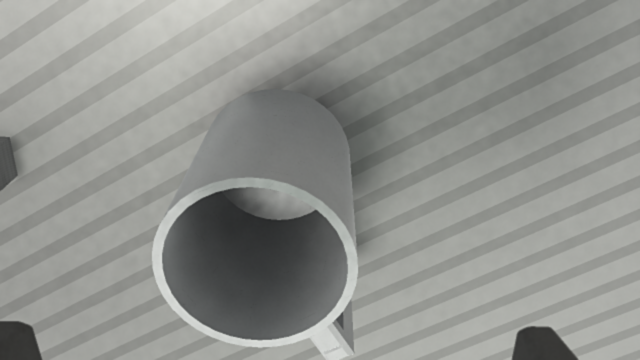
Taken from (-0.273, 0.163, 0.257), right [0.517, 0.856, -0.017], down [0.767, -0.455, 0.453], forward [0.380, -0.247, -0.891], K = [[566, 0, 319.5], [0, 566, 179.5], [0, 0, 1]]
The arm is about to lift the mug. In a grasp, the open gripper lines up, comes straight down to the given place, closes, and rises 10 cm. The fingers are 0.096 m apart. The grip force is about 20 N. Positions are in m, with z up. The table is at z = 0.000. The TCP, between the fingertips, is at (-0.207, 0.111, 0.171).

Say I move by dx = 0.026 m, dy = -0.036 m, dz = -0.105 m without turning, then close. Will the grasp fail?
No.

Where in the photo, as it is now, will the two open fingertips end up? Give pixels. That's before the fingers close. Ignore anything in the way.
(139, 237) and (378, 239)

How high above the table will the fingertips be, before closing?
0.065 m

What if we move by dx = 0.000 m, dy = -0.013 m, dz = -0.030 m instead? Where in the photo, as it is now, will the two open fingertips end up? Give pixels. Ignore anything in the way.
(57, 287) and (431, 290)

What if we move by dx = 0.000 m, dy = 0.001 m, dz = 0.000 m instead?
(42, 348) and (516, 354)

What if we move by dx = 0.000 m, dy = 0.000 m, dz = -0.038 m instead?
(105, 247) and (470, 250)

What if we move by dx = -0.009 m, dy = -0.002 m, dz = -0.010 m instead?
(23, 295) and (473, 299)

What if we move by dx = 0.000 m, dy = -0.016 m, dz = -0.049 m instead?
(75, 250) and (409, 252)

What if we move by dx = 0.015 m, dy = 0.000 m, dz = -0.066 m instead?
(167, 230) and (470, 232)

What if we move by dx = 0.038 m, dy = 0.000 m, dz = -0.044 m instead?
(197, 326) and (519, 330)
